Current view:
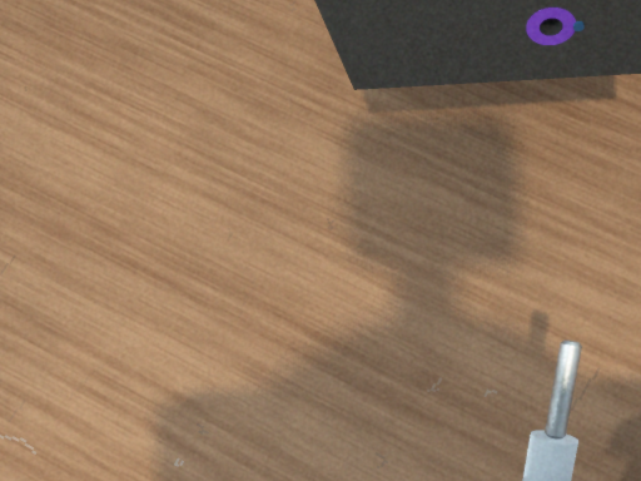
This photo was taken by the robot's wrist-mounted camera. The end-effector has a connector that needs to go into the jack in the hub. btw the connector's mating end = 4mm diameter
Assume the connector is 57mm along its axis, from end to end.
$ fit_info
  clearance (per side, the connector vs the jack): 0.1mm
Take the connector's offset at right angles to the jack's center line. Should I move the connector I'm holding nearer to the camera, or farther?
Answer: I should move it nearer.

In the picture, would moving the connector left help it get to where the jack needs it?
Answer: Yes

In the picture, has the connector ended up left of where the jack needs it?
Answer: No

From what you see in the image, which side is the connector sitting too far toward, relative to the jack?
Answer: The right

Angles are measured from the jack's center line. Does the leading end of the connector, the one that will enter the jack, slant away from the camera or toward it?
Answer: toward

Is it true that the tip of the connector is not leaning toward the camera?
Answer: No

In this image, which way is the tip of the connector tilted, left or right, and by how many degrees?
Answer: Right, 12 degrees
